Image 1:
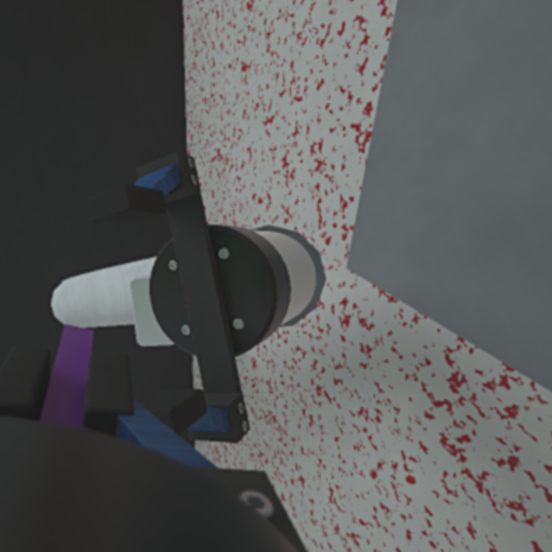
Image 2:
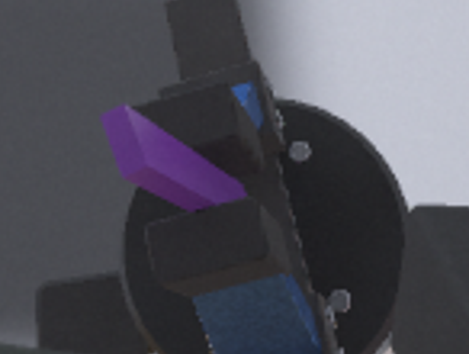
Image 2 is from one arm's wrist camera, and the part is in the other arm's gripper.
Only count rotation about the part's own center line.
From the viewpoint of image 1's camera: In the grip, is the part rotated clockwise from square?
yes

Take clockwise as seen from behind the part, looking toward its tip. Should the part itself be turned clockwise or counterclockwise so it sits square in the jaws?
counterclockwise

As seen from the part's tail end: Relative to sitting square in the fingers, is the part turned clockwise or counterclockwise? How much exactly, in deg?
clockwise, 10 degrees

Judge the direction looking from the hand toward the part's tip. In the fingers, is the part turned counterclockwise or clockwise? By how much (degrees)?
clockwise, 10 degrees

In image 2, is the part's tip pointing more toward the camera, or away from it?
toward
